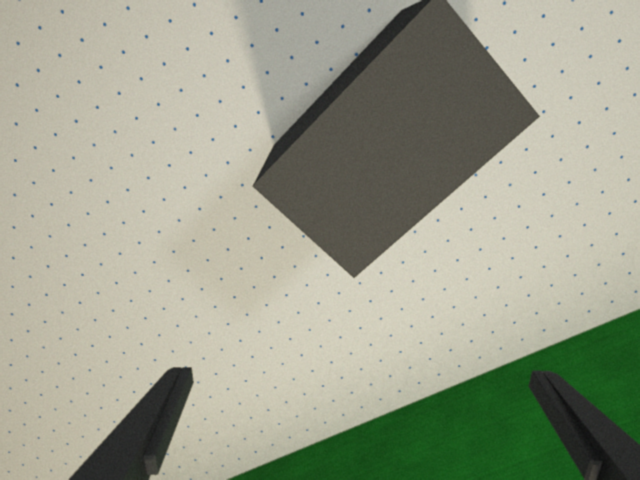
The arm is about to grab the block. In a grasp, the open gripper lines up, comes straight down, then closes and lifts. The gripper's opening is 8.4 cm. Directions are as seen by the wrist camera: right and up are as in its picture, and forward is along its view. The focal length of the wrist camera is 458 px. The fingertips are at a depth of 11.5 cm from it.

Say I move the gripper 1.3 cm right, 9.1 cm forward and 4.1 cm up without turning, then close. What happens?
It slips out as the fingers close.
